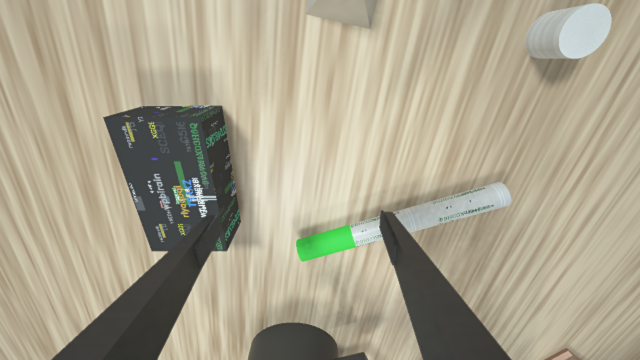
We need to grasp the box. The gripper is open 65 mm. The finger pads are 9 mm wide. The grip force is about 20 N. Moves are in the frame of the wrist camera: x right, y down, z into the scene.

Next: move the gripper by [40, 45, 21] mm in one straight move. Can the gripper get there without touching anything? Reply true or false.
true

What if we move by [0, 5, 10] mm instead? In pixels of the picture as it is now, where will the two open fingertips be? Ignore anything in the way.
[230, 229] and [374, 227]

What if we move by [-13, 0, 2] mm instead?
[192, 221] and [347, 218]

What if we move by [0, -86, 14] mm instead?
[232, 32] and [372, 28]

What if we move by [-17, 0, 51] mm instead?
[224, 208] and [331, 206]

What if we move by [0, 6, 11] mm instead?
[230, 230] and [374, 227]

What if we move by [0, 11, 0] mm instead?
[221, 249] and [379, 246]

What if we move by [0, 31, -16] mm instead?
[204, 317] and [390, 314]
